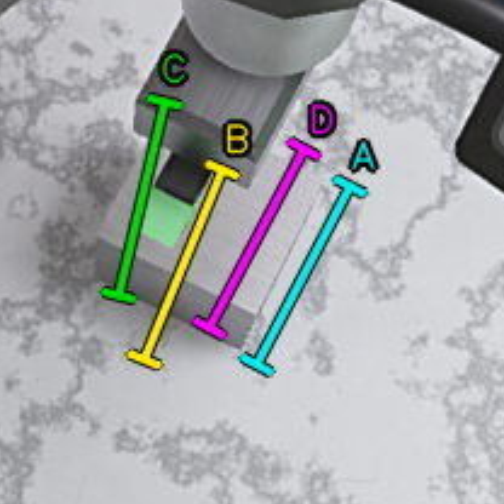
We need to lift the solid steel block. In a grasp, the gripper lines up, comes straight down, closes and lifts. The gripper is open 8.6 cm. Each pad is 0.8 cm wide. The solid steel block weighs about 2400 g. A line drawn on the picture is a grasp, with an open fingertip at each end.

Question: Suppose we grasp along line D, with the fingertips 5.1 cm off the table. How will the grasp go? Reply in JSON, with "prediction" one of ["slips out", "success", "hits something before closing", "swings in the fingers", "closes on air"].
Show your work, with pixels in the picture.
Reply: Open fingertips: (209, 328) and (304, 149)
Way in: clear.
The fingers overlap it by 1.7 cm from their tips.
Width at the pads: 6.3 cm
Once gripped, the pads press on it head-on.
Weight: about 2400 g
Center of mass: (205, 230), 2.2 cm horizontally from the middle of where it's gripped
That's more twist than the pads can resist.
Answer: {"prediction": "swings in the fingers"}
